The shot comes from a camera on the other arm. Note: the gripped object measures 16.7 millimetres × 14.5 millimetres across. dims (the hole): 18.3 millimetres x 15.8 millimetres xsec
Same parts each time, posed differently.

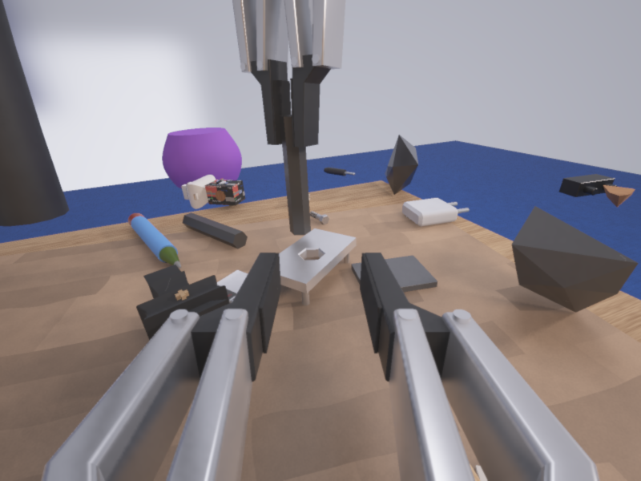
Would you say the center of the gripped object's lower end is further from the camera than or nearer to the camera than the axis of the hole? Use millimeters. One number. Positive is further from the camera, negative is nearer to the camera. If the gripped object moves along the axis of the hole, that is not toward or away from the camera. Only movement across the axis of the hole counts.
28
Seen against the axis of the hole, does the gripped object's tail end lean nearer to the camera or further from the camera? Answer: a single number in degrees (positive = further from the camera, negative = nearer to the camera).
1
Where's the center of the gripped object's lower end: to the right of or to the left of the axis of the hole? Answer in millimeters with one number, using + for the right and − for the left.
-7
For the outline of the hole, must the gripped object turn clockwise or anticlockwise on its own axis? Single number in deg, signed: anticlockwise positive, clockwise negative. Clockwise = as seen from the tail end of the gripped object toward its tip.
2

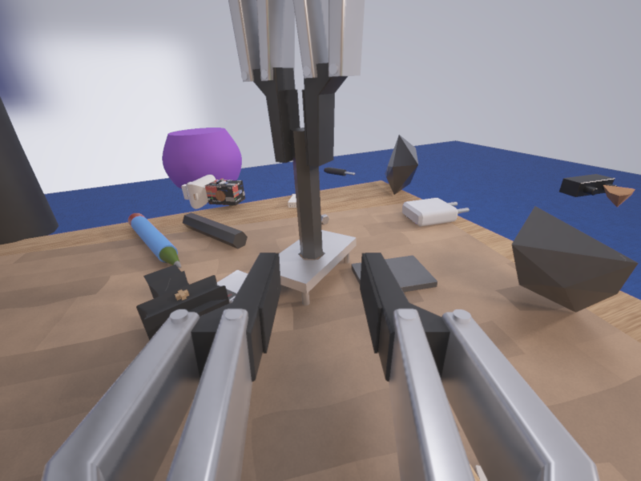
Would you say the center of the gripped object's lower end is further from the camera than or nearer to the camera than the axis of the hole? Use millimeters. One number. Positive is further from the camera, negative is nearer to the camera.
0
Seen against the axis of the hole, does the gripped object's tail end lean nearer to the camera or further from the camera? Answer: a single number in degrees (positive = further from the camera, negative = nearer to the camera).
0
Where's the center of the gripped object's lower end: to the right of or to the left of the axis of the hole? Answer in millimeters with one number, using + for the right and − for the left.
0
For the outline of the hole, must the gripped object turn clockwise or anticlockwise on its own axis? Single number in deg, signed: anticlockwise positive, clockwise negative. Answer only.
10

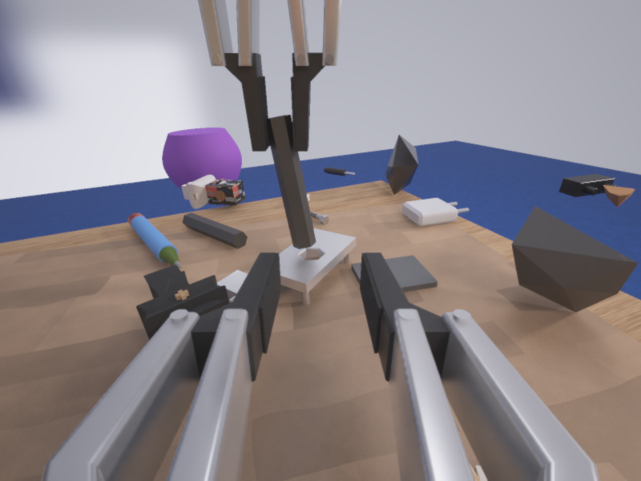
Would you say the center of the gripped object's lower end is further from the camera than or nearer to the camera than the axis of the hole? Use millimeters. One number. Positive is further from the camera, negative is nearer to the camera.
0
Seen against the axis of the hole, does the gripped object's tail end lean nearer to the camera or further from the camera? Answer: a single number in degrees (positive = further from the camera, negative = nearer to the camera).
7
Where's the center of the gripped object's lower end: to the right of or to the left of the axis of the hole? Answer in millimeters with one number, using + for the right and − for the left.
-4
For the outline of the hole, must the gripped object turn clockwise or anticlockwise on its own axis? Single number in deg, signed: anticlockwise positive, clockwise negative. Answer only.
-7

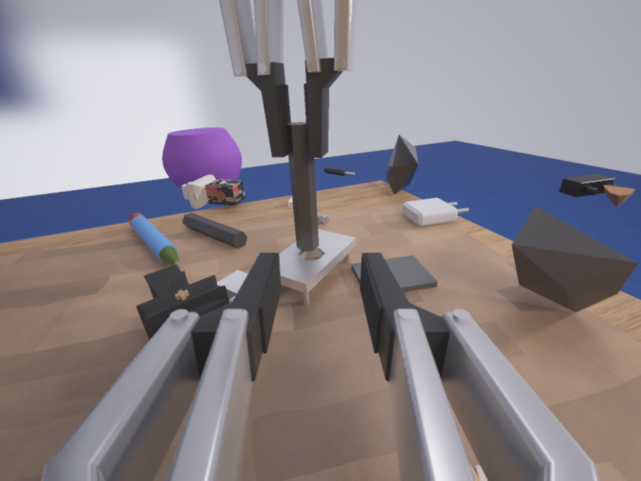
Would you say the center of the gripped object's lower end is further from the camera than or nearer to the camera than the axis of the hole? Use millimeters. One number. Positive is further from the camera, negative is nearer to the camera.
6
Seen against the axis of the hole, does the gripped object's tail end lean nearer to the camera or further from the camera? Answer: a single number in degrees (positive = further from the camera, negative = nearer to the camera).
0
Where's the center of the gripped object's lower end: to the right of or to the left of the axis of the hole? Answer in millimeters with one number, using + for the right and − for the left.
-2
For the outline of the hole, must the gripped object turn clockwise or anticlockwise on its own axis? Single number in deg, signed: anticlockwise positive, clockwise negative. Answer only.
-2
